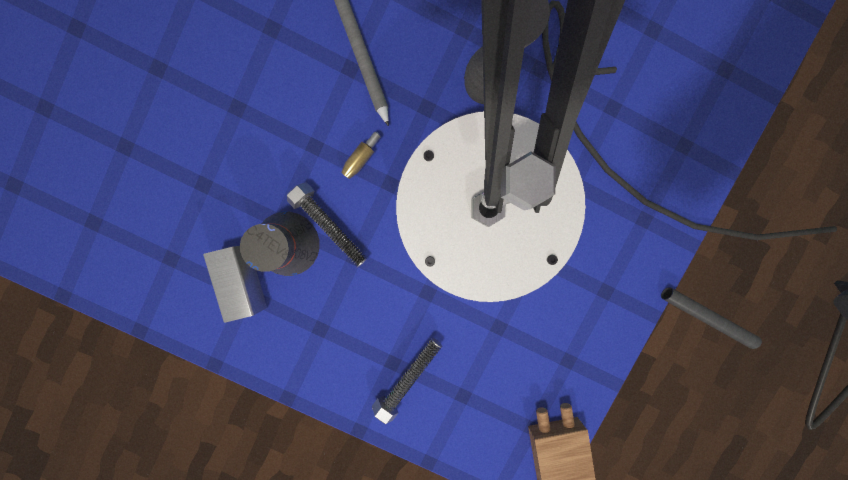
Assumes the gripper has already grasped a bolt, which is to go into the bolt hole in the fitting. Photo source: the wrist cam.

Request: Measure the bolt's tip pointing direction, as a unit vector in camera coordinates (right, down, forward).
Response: [-0.02, -0.05, 1.00]

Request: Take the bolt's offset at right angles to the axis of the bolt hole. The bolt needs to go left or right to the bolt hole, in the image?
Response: Right

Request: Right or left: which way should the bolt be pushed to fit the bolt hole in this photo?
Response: It should be pushed to the right.

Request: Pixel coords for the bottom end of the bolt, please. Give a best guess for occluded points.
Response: (490, 198)

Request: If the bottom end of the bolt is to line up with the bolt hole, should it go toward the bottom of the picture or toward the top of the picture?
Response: down

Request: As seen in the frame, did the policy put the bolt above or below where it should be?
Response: Above

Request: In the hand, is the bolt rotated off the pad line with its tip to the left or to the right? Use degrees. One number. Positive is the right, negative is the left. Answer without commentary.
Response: -1.0

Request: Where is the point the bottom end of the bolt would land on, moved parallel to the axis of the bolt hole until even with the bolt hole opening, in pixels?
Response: (486, 200)

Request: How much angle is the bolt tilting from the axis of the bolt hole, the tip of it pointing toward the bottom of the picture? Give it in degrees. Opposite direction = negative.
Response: 1.6

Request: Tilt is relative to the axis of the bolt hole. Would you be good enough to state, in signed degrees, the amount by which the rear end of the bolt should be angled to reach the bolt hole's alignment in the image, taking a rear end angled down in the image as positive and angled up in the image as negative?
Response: +1.6°

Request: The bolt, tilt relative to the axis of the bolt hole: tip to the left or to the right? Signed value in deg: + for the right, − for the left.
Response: -0.5

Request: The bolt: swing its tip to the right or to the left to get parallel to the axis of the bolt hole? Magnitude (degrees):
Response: 0.5° right

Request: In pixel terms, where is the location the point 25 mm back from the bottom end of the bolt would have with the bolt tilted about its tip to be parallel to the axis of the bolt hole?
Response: (501, 195)

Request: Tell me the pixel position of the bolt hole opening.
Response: (489, 207)

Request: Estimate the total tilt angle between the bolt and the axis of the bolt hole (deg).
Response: 1.7
